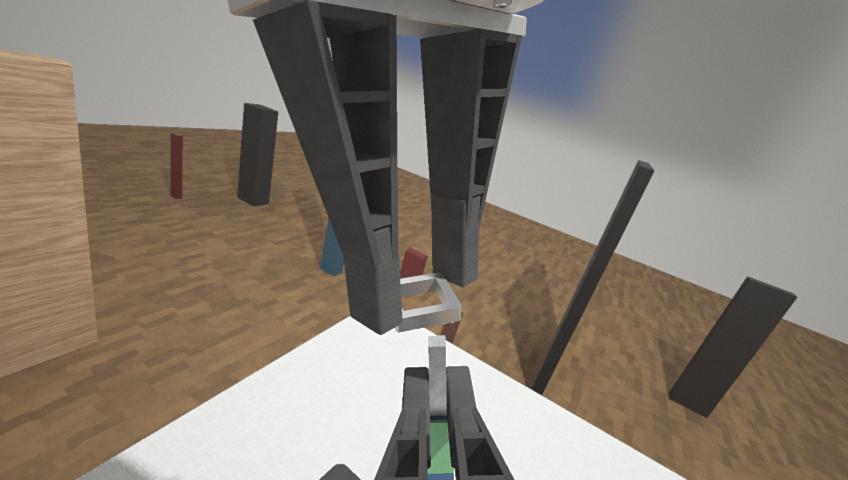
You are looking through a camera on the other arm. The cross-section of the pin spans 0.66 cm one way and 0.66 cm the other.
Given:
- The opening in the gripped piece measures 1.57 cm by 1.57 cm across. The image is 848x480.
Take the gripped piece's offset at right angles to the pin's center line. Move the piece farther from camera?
Yes

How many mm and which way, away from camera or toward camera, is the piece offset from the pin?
1.0 mm toward the camera.

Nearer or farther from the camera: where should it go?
farther

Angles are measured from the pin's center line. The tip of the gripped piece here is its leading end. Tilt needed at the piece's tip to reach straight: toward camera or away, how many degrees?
Toward, 5.7°

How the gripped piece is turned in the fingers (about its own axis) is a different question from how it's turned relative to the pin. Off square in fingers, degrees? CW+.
+30.7°

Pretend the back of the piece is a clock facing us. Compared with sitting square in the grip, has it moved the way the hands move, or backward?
It has moved the way the hands move, 30.7°.

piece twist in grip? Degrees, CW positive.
+30.7°

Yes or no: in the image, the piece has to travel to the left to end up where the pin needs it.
No

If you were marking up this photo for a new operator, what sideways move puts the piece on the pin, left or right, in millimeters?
Right, 5.5 mm

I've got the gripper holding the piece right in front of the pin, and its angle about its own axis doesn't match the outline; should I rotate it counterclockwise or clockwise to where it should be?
Rotate it 14.8° clockwise.
